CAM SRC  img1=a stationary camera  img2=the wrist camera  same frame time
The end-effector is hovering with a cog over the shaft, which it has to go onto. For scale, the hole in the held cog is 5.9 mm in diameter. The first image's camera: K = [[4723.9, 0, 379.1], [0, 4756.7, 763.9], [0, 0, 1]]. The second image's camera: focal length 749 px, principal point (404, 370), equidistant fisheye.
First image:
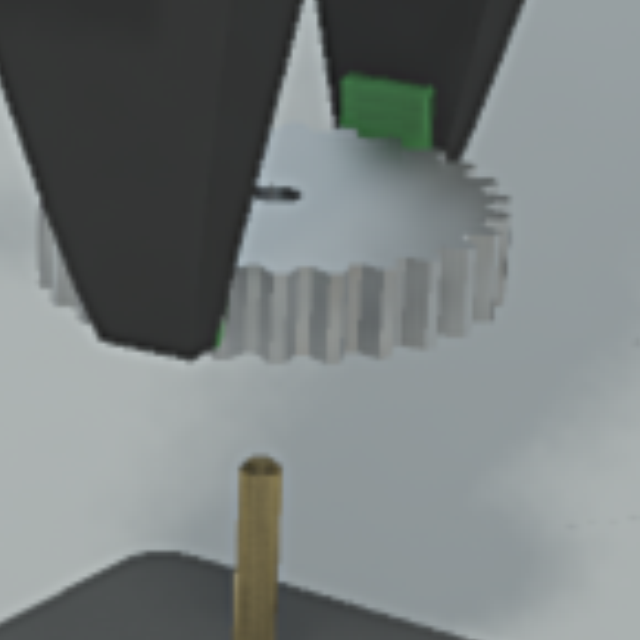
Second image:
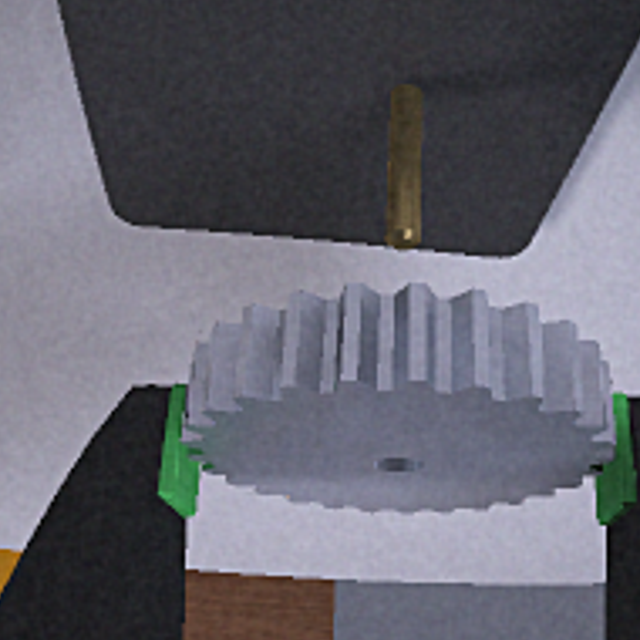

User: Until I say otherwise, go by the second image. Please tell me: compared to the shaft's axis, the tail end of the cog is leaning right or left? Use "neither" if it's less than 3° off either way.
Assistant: neither
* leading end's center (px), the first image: (271, 280)
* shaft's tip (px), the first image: (261, 460)
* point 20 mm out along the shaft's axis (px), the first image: (268, 292)
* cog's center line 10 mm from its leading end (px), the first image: (275, 194)
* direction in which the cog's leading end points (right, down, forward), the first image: [-0.05, 0.90, 0.43]
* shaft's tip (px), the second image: (403, 244)
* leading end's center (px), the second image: (400, 388)
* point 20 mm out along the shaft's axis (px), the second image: (400, 376)
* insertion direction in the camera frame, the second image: [0.02, -0.91, 0.41]
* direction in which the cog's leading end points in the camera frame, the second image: [0.02, -0.91, 0.41]
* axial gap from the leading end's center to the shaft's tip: 21 mm
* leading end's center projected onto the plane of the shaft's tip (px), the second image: (403, 246)
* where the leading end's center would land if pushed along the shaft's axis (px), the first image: (263, 460)
